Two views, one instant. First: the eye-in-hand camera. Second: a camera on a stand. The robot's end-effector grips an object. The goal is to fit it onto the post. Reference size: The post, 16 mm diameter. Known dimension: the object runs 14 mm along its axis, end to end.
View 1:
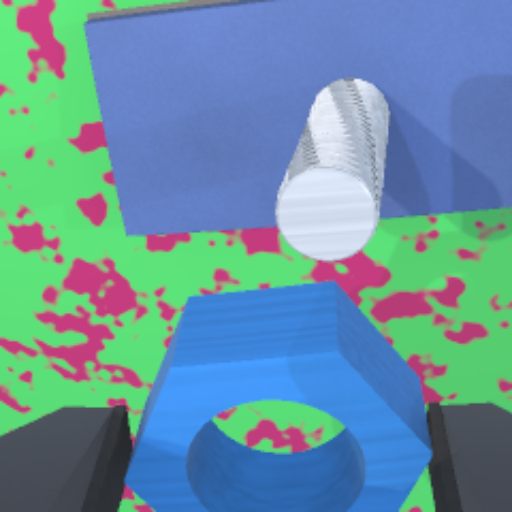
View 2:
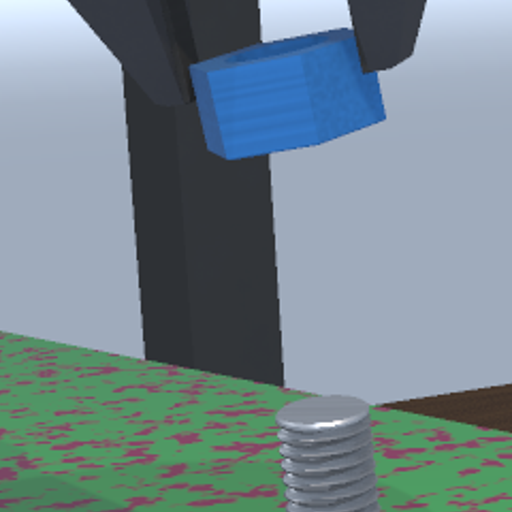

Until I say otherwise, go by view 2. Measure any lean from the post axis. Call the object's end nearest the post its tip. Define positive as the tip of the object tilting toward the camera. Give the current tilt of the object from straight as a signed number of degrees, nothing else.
2
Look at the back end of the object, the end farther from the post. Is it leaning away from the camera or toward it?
Away
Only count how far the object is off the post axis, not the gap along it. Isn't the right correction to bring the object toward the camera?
Yes
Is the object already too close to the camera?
No
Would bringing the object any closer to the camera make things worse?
No
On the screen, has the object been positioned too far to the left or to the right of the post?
It has been positioned too far to the right.
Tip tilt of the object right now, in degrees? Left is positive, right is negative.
-6°
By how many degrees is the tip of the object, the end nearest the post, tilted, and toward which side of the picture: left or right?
6° to the right
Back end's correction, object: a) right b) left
a
